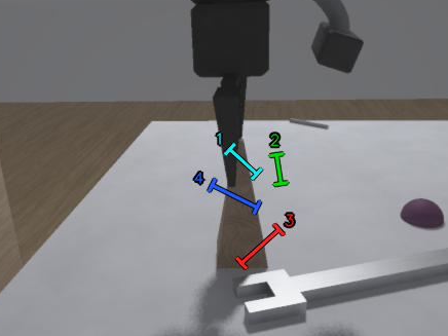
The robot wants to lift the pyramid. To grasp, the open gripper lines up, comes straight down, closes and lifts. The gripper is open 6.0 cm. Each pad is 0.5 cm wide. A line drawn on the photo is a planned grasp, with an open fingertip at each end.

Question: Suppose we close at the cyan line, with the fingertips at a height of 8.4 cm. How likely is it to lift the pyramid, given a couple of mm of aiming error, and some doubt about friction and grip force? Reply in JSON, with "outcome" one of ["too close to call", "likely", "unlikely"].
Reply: {"outcome": "likely"}
